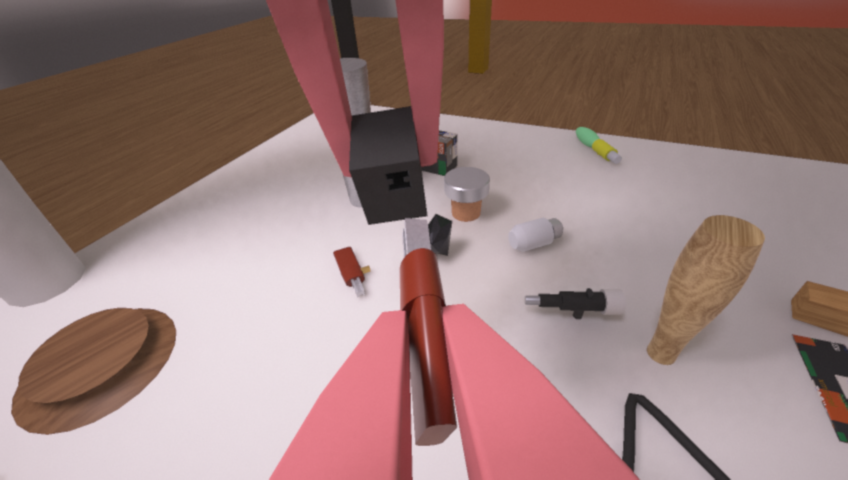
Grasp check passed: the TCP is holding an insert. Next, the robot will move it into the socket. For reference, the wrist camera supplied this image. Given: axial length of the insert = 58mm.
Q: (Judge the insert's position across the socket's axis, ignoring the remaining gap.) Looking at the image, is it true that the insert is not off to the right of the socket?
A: No
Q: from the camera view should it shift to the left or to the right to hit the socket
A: to the left
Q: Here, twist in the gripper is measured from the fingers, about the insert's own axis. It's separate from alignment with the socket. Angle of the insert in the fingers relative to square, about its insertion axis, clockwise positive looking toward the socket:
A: +13°
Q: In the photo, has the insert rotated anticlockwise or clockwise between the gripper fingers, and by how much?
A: It has rotated 13° clockwise between the fingers.
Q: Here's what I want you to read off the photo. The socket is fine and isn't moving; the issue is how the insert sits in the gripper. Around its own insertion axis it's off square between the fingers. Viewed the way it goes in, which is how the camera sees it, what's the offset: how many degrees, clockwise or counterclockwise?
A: 13 degrees clockwise
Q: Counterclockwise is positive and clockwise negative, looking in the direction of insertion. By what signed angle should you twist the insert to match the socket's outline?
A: +17°
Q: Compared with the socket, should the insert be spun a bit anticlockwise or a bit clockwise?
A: anticlockwise
